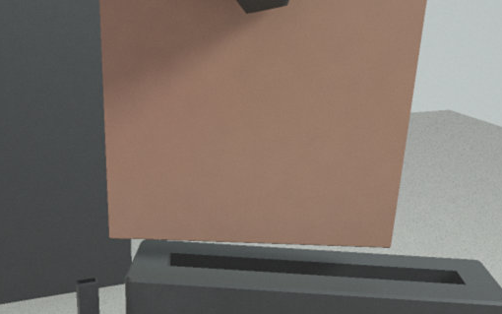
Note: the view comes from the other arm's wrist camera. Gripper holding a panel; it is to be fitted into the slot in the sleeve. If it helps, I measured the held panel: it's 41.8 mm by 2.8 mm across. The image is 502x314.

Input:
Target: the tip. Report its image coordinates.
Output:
[249, 240]

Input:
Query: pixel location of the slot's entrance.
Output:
[314, 268]

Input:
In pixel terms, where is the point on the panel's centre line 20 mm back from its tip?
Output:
[256, 105]

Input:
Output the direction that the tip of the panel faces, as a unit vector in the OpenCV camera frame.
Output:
[-0.03, 0.91, 0.40]

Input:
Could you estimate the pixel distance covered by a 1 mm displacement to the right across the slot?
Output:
6.7

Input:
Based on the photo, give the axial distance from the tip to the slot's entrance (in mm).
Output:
3.5

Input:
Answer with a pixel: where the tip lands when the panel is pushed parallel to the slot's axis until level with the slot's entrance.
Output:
[247, 261]

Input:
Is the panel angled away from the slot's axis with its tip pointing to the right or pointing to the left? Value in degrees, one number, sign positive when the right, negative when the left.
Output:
1

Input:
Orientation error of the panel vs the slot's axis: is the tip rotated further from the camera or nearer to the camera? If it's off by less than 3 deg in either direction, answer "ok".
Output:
ok

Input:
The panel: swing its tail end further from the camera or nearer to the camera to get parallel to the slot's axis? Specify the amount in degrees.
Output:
0 deg

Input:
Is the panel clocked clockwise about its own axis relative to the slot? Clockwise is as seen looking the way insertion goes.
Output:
no

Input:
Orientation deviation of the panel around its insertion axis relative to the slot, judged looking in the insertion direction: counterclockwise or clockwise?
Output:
counterclockwise

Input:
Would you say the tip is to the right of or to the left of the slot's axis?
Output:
left

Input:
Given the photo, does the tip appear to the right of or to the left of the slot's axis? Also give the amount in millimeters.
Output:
10.0 mm left
